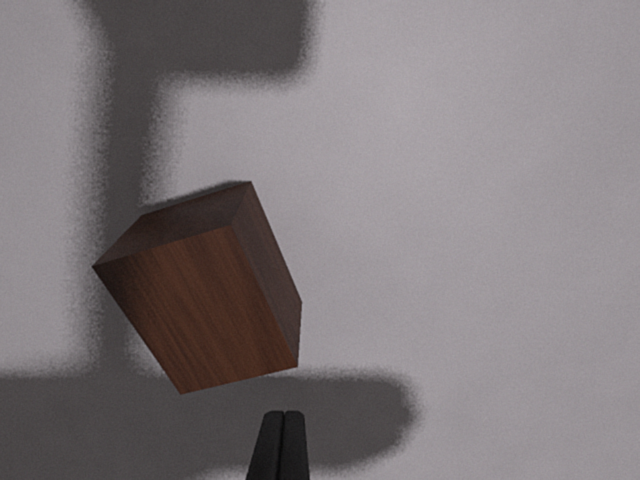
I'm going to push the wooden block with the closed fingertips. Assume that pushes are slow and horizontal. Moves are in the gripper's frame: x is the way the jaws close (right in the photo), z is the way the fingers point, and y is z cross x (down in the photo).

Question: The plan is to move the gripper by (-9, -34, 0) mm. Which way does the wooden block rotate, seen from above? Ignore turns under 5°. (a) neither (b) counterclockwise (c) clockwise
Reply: a
